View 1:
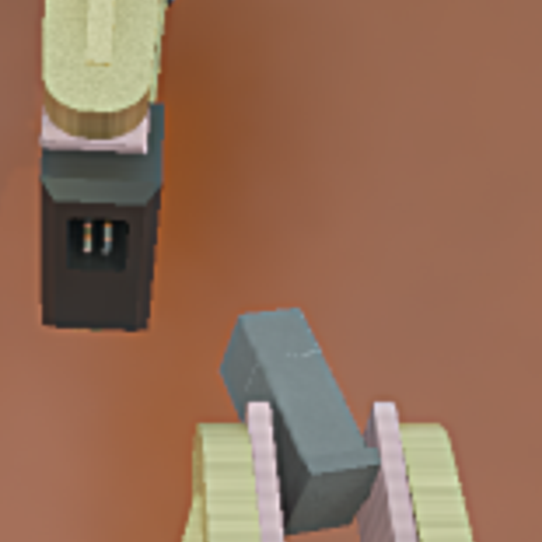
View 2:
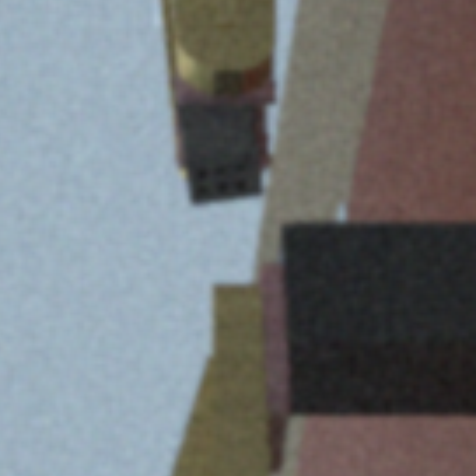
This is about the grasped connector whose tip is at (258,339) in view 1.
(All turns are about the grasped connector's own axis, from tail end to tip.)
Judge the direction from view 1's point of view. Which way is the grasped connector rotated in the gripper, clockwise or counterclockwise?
clockwise
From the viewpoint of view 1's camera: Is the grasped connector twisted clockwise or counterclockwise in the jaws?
clockwise
